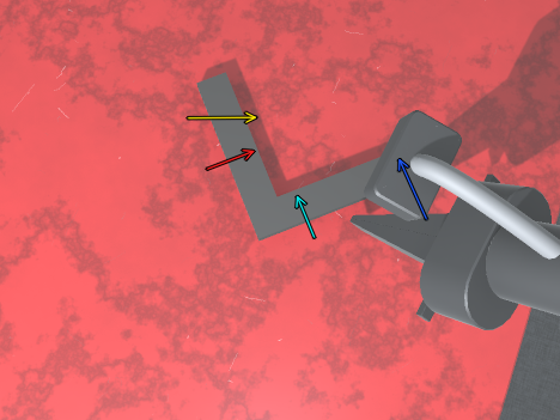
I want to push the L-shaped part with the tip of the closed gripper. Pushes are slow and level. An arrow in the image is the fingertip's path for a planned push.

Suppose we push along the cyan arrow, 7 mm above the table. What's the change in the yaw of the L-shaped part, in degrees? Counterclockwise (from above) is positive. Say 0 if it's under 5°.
0
